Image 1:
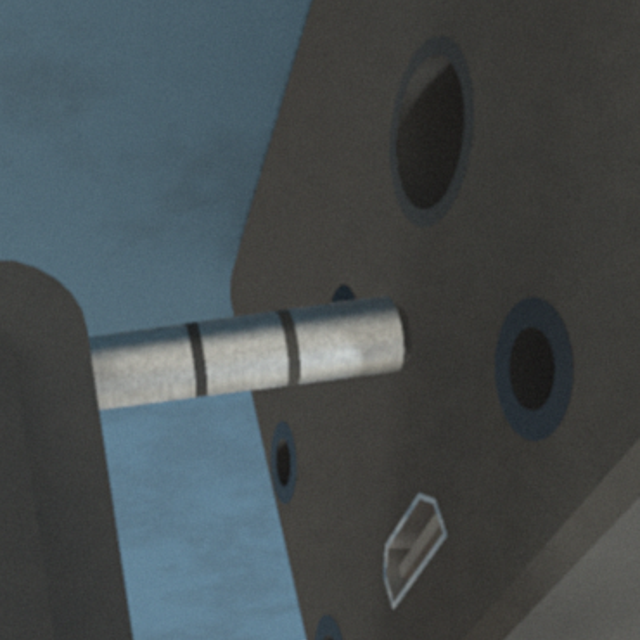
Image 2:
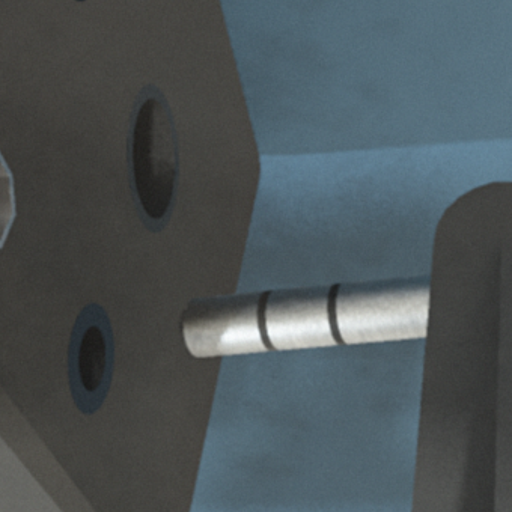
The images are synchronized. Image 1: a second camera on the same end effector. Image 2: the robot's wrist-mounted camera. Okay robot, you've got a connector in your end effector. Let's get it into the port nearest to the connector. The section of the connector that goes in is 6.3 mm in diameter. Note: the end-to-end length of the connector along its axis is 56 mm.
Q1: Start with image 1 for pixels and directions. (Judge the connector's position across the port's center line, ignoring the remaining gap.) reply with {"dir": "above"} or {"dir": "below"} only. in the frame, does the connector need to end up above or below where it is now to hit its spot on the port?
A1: {"dir": "below"}
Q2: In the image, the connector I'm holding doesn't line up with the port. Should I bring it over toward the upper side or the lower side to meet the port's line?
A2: lower
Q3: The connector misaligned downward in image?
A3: No
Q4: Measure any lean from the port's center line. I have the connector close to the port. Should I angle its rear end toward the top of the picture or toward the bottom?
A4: Top
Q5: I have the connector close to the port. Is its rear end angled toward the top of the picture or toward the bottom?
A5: Bottom
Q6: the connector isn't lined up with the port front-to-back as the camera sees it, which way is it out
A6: back, away from the camera
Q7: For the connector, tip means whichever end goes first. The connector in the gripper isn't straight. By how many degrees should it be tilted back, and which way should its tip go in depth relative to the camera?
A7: 8°, tip away from the camera
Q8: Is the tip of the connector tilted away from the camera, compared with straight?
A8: No
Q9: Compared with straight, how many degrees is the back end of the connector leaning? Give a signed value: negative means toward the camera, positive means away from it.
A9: +8°
